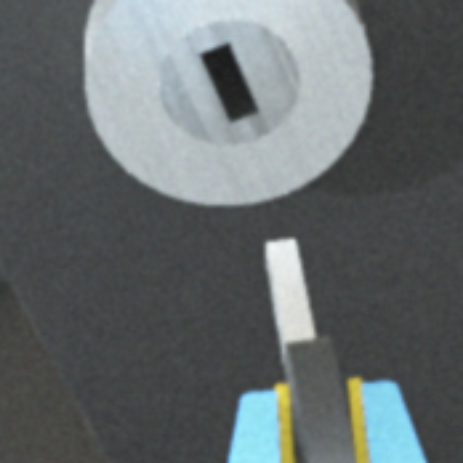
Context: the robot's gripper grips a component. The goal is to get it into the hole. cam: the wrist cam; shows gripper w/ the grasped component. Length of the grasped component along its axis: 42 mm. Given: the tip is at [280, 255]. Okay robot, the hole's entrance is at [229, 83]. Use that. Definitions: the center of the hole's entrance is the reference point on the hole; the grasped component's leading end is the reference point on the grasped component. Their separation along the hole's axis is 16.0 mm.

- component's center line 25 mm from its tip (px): [315, 432]
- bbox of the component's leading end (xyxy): [265, 243, 294, 266]
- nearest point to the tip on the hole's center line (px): [240, 167]
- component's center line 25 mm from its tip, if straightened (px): [304, 418]
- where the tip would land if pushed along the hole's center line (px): [266, 167]
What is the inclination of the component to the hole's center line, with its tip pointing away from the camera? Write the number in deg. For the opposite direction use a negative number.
-4
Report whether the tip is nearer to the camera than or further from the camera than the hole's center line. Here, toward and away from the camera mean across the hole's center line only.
further
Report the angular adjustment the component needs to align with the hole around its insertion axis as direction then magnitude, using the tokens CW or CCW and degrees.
CCW 16
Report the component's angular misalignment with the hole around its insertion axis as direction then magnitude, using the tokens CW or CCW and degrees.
CW 16
